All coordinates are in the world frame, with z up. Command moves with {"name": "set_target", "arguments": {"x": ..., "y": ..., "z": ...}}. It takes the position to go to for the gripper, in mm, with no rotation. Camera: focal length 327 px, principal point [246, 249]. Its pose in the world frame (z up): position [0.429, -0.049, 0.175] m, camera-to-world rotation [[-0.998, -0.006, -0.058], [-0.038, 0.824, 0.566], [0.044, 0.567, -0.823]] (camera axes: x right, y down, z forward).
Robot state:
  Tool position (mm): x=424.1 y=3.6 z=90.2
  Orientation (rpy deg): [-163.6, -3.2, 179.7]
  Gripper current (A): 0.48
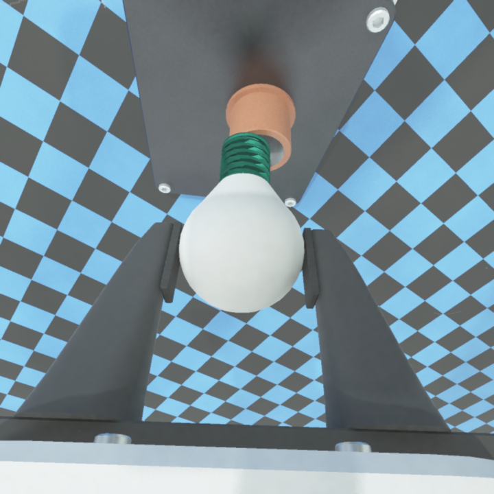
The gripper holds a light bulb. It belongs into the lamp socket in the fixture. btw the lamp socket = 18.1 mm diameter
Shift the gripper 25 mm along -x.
{"name": "set_target", "arguments": {"x": 399.1, "y": 3.6, "z": 90.2}}

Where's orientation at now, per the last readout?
[-163.6, -3.2, 179.7]
